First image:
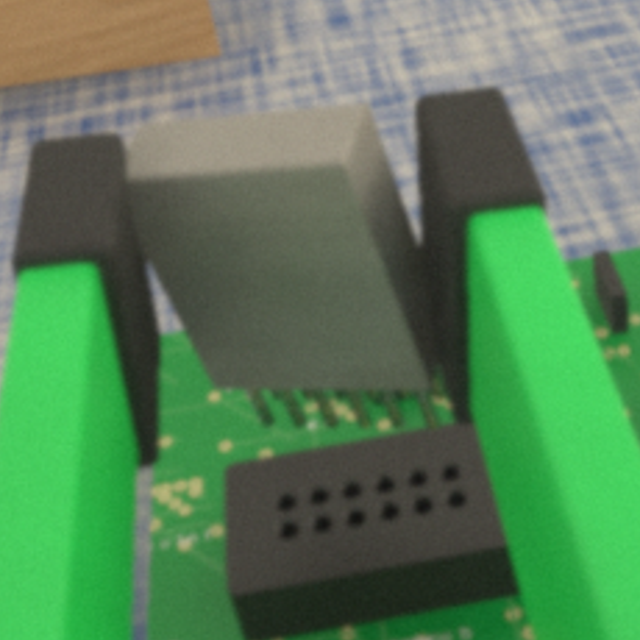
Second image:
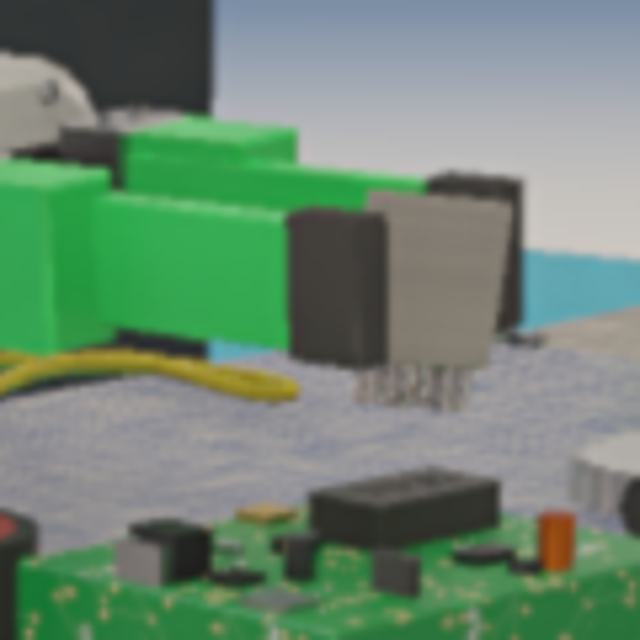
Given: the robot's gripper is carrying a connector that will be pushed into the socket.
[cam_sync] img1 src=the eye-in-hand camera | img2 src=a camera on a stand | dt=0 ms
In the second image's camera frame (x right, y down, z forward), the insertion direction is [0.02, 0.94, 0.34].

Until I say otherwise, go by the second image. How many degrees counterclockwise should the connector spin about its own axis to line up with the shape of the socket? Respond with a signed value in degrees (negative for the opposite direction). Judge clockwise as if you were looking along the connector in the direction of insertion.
21

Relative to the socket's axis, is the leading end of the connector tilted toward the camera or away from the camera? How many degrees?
7 deg toward

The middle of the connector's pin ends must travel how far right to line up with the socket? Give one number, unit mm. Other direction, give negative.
0

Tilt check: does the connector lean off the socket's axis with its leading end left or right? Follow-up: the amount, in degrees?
6 deg left

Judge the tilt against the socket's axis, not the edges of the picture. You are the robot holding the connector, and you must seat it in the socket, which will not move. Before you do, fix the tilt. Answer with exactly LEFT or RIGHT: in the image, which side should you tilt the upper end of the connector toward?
LEFT

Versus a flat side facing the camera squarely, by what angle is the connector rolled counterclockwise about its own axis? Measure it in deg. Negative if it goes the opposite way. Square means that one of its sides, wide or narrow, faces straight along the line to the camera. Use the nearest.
27

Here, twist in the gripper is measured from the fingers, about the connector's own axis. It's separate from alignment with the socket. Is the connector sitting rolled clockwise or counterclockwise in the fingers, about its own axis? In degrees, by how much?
22 deg clockwise

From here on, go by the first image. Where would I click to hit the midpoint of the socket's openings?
(370, 500)

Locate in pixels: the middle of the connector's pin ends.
(353, 408)

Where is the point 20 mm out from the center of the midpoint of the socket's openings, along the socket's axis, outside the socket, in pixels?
(342, 362)

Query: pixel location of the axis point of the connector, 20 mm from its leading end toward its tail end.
(289, 263)

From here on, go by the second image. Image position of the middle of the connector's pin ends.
(410, 408)

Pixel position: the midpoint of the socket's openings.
(405, 485)

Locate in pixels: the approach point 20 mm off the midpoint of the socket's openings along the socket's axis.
(410, 365)

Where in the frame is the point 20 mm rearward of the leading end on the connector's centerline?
(428, 285)

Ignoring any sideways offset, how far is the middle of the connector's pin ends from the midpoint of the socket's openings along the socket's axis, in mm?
13 mm

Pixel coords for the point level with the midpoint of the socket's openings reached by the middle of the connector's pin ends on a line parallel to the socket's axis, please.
(407, 485)

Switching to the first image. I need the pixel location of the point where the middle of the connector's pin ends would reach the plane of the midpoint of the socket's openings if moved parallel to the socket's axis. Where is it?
(370, 495)

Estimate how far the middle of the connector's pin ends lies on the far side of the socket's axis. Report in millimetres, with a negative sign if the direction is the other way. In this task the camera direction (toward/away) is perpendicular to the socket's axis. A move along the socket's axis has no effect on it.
1
